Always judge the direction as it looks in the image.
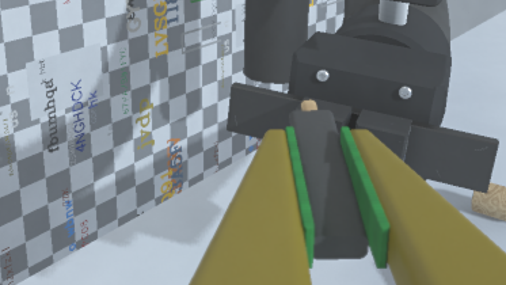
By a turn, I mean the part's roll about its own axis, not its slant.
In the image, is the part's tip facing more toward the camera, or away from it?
away
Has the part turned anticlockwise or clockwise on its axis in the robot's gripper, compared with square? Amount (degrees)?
1 degree anticlockwise
